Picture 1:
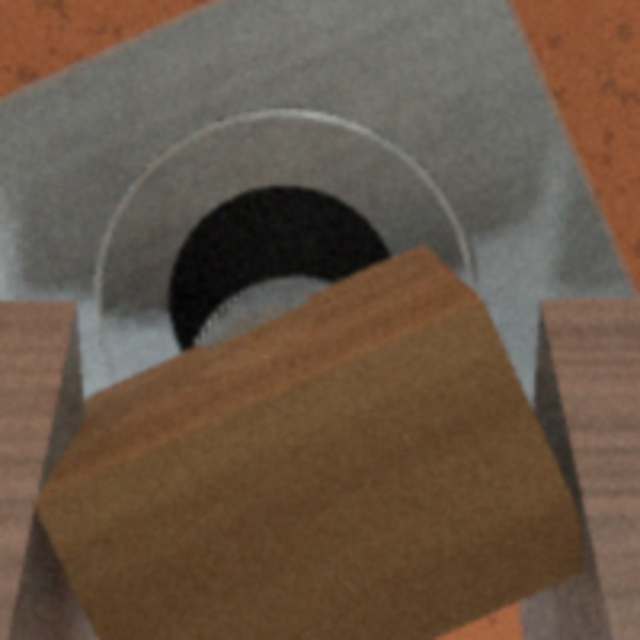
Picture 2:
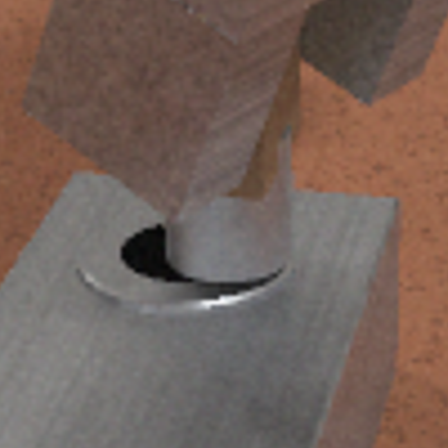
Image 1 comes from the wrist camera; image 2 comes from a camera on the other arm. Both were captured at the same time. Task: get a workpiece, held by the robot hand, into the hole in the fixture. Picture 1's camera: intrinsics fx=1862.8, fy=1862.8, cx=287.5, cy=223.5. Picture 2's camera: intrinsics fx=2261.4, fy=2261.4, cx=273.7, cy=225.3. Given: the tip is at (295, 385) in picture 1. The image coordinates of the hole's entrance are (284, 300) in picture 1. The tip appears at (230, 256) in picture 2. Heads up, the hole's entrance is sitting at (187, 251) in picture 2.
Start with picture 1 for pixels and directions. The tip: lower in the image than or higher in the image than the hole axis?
lower
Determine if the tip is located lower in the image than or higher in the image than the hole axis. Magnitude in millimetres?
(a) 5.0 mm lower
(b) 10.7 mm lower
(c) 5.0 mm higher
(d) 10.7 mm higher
a
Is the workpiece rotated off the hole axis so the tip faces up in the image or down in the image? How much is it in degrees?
down, 3.1°
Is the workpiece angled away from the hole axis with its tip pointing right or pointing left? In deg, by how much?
left, 1.8°
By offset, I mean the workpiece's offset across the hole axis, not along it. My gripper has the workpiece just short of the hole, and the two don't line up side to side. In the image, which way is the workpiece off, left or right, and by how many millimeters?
Right, 0.7 mm
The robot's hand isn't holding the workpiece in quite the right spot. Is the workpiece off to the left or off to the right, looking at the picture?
It's off to the right.
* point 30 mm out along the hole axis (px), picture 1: (275, 417)
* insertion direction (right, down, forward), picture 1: [0.01, -0.13, 0.99]
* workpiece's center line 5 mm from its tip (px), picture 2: (228, 211)
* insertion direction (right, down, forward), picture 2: [0.01, 0.89, 0.45]
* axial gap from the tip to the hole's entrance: 0.5 mm
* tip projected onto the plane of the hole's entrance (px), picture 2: (230, 261)
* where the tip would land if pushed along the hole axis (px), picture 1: (295, 383)
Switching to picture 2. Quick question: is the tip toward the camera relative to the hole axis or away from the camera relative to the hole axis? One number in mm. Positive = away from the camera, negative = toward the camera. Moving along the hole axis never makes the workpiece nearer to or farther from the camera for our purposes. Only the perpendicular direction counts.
-2.5
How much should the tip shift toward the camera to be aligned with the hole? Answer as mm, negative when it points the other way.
-2.5
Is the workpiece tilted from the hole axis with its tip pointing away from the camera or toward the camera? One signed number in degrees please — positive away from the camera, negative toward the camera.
-3.3
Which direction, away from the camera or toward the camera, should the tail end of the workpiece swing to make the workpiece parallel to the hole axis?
toward
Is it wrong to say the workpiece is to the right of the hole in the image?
No
